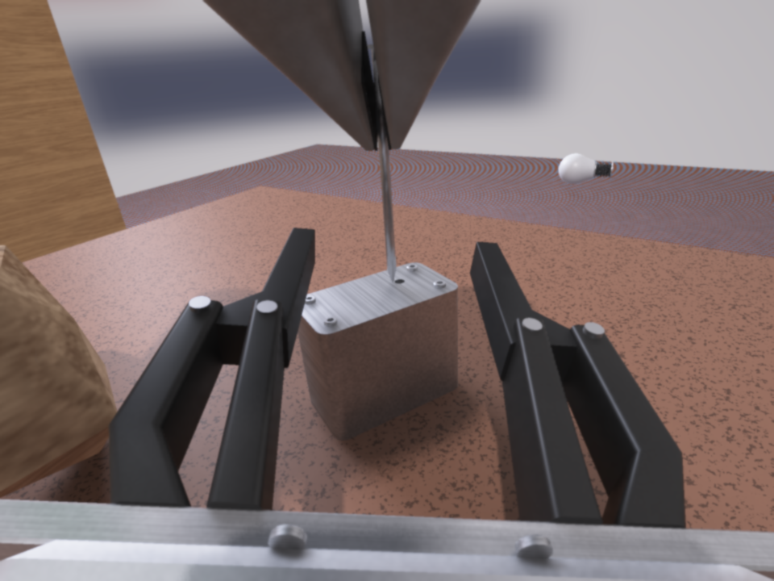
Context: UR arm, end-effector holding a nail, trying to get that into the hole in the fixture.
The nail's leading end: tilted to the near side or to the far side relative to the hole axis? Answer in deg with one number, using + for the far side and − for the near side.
0

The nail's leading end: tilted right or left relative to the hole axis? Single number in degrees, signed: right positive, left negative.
0

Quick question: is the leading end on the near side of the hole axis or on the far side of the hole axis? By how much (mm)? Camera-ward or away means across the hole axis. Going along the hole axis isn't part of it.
Near side, 0.6 mm
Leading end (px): [392, 282]
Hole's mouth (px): [399, 281]
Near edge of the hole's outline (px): [399, 283]
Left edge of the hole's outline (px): [394, 281]
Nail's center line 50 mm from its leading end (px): [382, 133]
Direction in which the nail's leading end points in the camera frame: [0.06, 0.88, 0.46]

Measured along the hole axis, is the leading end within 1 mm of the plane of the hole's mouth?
Yes
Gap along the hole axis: 0.2 mm
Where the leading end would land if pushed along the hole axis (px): [392, 282]
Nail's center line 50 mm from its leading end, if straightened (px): [381, 133]
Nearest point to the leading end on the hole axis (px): [399, 281]
